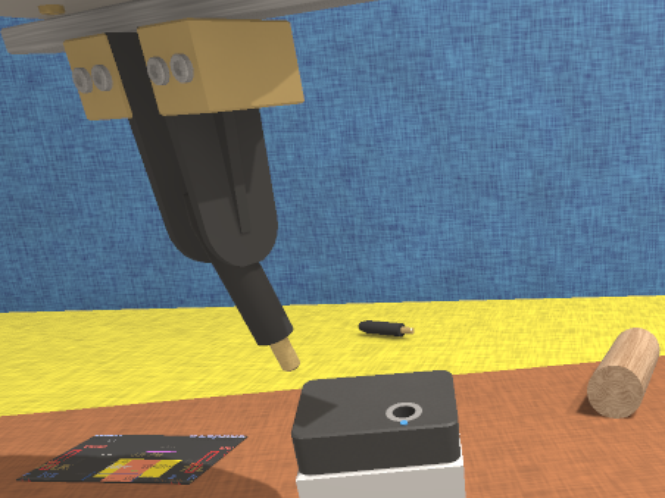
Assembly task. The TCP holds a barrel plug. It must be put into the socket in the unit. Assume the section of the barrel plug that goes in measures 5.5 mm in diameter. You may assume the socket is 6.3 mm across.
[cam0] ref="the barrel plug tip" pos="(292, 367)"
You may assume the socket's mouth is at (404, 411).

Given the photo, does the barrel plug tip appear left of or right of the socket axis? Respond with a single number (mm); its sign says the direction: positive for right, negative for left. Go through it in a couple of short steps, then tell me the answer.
Tip at (292, 367), socket at (404, 411)
Gap along the axis ≈ 5.3 mm
Pushed straight in, it lands at (296, 383)
Its miss has a component of 102.0 px left
Scale that way ≈ 3.63 px/mm
Offset = 102.0 / 3.63 = 28.1 mm
Answer: -28.1

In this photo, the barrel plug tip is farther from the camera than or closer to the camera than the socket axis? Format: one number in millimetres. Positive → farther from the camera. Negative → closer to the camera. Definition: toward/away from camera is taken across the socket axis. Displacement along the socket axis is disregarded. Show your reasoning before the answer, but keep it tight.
Tip at (292, 367), socket at (404, 411)
Gap along the axis ≈ 5.3 mm
Pushed straight in, it lands at (296, 383)
Its miss has a component of 43.5 px farther from the camera
Scale that way ≈ 1.74 px/mm
Offset = 43.5 / 1.74 = 25.0 mm
Answer: +25.0
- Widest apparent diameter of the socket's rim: 23 px
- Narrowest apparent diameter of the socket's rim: 12 px
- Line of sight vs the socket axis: 59°
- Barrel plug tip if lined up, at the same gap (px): (402, 394)
